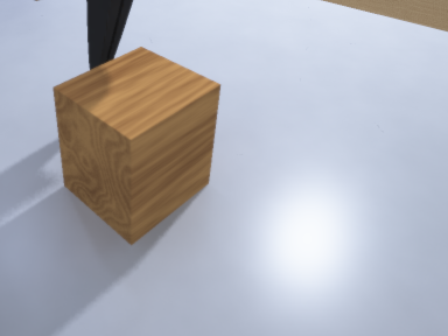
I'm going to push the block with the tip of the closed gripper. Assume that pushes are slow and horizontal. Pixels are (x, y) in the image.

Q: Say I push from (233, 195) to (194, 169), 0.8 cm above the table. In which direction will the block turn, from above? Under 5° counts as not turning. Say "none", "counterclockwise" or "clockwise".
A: counterclockwise
